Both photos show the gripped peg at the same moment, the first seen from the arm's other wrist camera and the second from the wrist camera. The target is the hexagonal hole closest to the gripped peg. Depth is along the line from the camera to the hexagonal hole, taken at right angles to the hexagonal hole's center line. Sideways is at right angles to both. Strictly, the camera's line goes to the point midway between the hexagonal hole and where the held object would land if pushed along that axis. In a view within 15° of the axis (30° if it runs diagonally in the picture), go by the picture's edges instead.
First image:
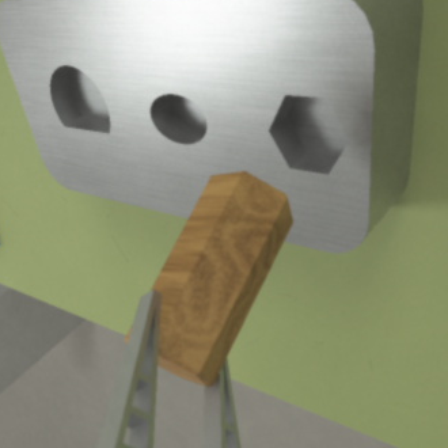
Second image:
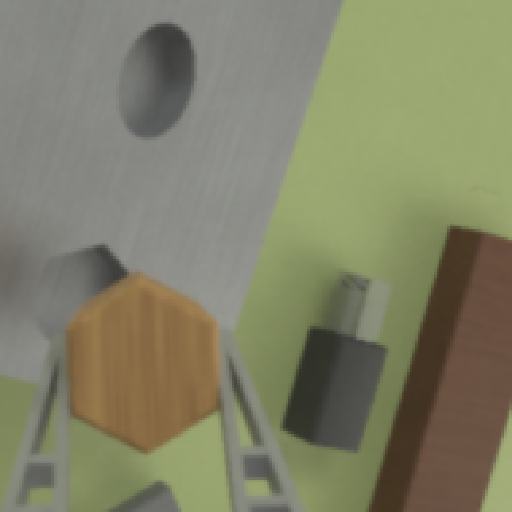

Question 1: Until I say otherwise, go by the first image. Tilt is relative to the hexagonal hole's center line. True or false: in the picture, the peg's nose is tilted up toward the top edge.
True

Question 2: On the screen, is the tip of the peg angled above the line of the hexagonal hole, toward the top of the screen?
Yes

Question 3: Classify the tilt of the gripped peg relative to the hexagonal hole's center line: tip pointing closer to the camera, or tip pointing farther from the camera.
closer

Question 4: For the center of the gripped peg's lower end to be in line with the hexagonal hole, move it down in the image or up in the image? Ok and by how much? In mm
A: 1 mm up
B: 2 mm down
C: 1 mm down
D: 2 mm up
D

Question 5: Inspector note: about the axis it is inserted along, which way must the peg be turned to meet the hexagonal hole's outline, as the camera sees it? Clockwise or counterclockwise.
clockwise

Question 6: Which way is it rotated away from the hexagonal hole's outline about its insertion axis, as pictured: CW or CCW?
CCW
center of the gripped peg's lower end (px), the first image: (254, 196)
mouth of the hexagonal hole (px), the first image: (307, 135)
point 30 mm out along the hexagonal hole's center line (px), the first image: (245, 190)
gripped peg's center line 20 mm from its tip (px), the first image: (217, 267)
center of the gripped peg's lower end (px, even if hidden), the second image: (139, 337)
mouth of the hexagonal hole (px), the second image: (85, 302)
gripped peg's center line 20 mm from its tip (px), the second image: (141, 349)
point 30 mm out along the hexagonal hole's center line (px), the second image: (156, 334)
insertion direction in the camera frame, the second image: [-0.44, -0.20, 0.88]
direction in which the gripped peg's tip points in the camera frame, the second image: [-0.01, -0.08, 1.00]
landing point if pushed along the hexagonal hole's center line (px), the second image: (73, 306)
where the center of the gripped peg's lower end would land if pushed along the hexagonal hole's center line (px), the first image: (312, 143)

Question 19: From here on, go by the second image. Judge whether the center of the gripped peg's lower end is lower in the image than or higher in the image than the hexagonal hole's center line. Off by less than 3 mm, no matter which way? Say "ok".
ok

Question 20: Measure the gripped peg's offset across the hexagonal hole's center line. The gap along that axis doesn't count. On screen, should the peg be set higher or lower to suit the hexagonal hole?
higher

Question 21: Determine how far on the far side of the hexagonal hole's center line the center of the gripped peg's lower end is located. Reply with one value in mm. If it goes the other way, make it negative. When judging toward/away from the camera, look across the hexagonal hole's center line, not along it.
-2

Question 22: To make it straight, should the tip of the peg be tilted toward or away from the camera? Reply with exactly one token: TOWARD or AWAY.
TOWARD
